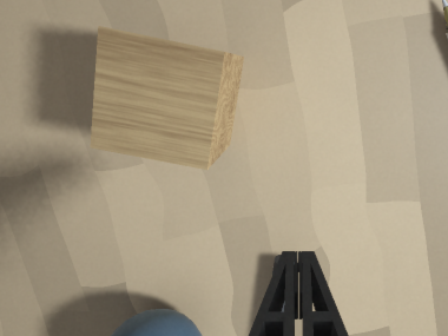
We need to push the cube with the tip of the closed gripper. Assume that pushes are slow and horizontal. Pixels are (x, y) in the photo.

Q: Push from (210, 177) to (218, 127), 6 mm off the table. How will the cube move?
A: It slides, and turns counterclockwise by about 20° (seen from above).
